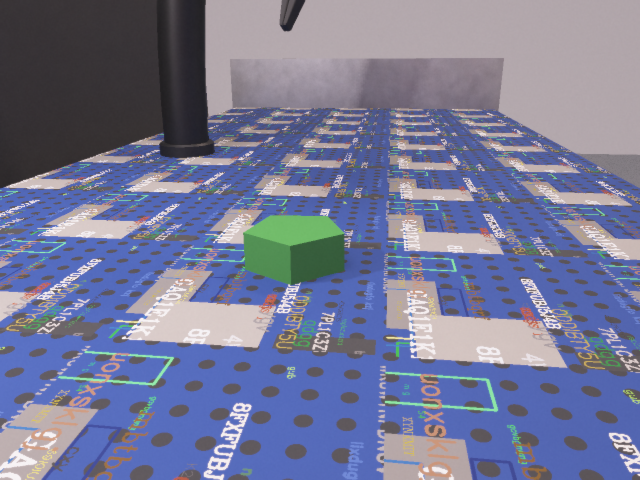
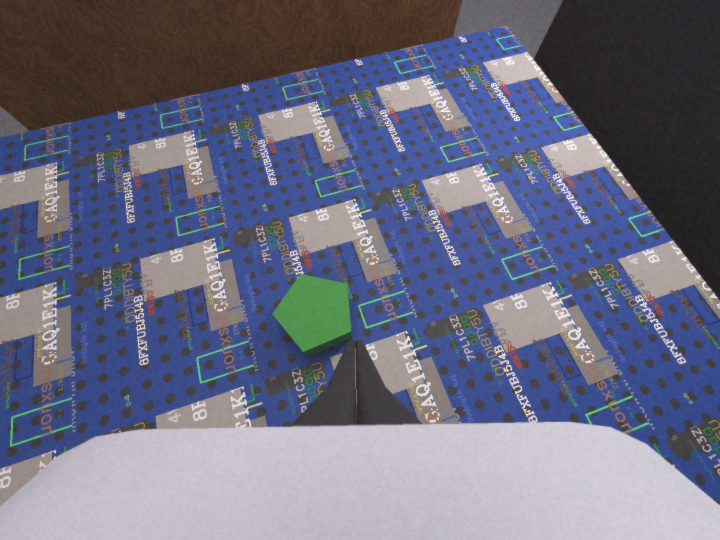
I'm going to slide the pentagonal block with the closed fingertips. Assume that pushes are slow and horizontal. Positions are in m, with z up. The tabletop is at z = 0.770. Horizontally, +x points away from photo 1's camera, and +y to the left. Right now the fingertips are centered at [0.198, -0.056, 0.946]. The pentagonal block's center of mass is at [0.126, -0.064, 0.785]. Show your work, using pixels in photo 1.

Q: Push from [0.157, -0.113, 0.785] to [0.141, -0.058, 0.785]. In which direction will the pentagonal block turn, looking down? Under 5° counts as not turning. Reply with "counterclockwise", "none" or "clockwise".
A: Center of mass: [295, 246]
Path: [355, 233] to [288, 239]
Looking along the push, its line passes 0.017 m right of the center of mass.
Pushing on the right turns it counterclockwise.
Answer: counterclockwise
